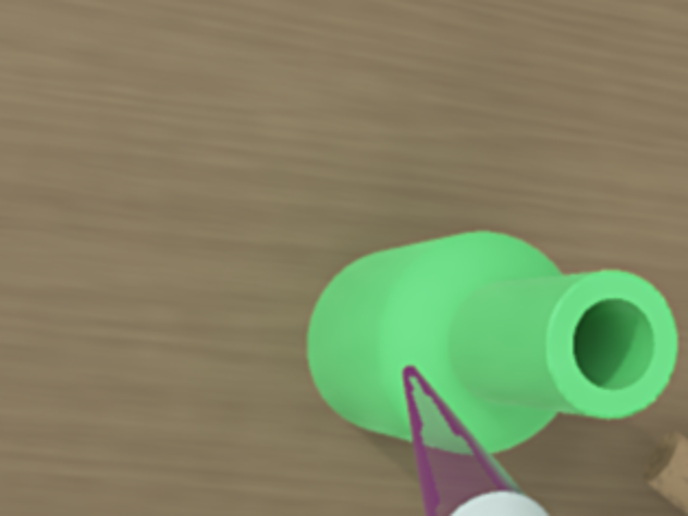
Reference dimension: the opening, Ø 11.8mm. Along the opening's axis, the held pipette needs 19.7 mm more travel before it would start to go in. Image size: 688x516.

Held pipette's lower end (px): [409, 372]
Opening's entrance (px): [613, 343]
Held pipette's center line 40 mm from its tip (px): [473, 511]
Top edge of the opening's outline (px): [616, 297]
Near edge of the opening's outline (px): [572, 341]
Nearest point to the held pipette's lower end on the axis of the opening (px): [672, 344]
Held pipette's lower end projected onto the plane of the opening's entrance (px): [372, 368]

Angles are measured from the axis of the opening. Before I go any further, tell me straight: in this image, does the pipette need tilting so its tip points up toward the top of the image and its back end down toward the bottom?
No

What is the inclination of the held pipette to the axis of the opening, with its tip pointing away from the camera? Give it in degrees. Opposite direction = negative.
4

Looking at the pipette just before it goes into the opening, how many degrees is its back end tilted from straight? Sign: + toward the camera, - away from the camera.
+4°

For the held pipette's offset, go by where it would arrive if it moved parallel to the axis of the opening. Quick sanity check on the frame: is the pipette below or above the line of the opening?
Below

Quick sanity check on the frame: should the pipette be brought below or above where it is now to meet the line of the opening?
Above

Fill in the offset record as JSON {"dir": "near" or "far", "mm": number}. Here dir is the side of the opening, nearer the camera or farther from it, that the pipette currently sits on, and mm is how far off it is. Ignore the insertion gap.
{"dir": "near", "mm": 32.0}

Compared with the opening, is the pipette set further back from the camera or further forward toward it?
Further forward
